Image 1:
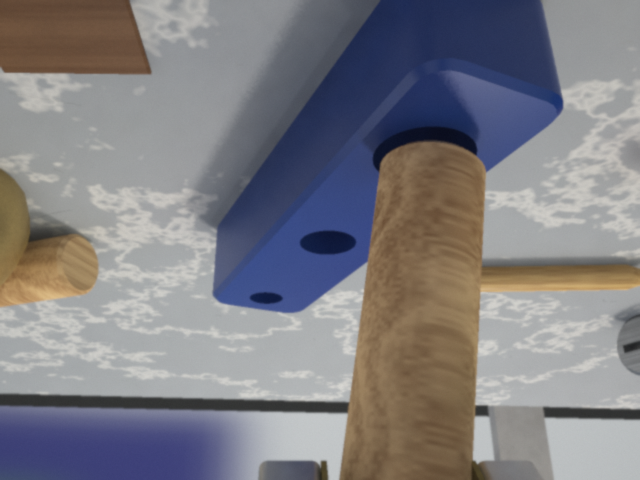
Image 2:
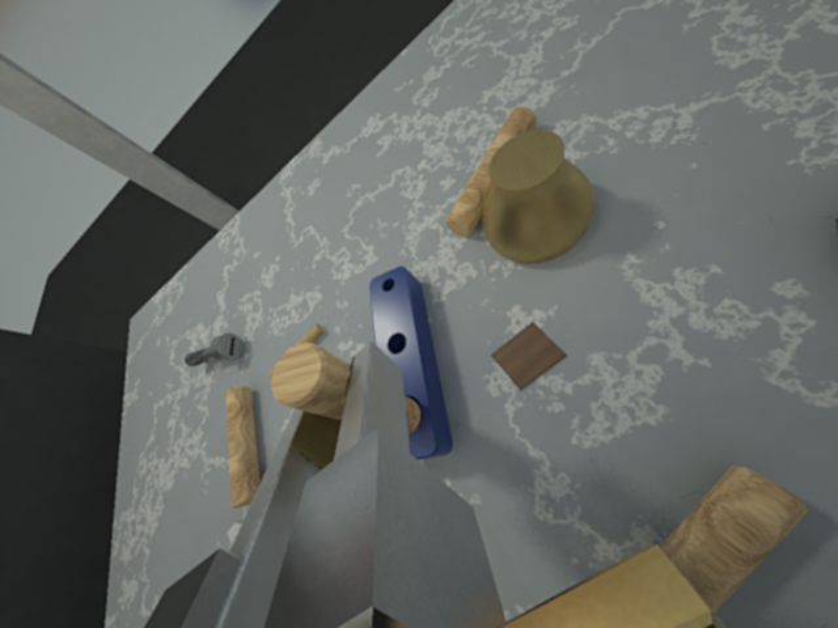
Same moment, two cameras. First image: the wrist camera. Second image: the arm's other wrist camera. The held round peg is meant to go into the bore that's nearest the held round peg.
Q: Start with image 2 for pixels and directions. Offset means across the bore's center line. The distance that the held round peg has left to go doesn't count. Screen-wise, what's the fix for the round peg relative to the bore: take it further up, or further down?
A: Take it further up on the screen.

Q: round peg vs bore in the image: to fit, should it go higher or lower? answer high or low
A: high

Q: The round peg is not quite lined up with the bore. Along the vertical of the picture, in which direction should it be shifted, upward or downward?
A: Upward

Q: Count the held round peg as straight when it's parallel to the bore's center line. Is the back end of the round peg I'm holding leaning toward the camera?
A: Yes.

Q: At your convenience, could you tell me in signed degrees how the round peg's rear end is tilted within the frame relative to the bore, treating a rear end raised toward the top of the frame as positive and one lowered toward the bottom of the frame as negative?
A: +6°

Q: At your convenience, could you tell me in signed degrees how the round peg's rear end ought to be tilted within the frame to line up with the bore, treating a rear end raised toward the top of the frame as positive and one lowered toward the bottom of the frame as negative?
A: -6°

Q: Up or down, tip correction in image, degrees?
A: Up 6°
